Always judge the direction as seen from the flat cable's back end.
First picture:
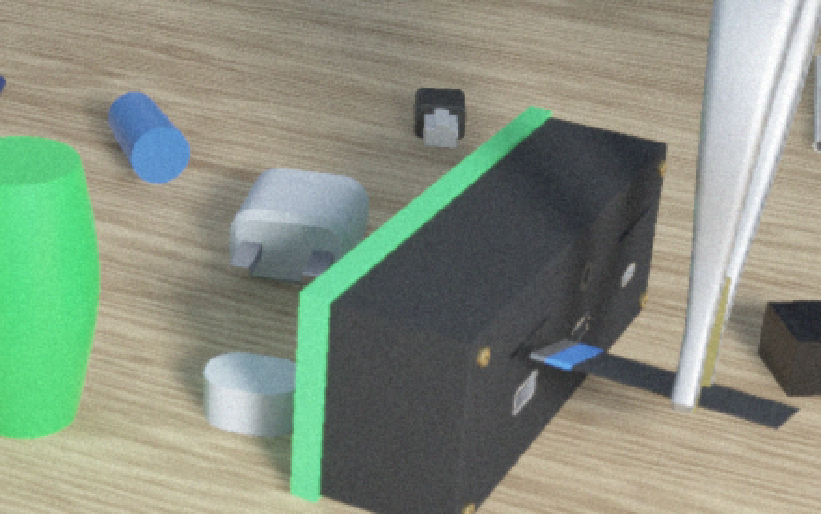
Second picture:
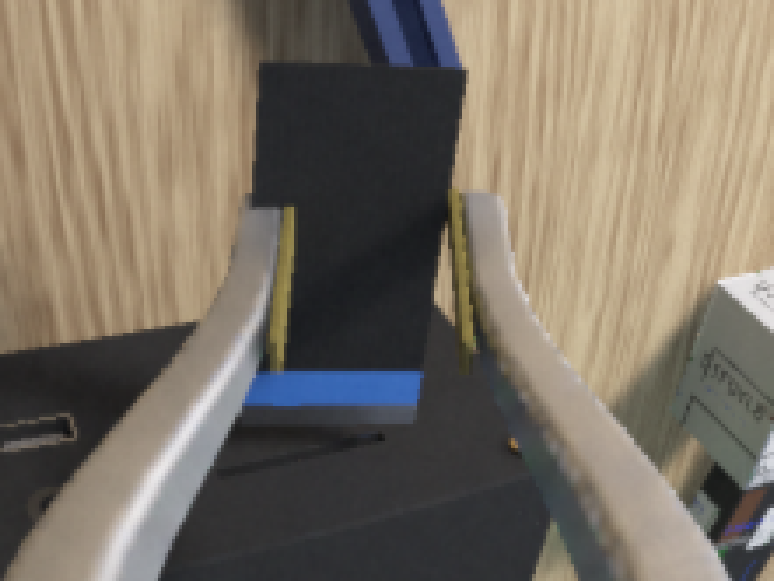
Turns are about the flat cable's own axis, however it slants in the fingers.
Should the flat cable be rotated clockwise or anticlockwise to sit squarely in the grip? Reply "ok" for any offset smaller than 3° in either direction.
clockwise
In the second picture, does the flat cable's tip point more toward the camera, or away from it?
away
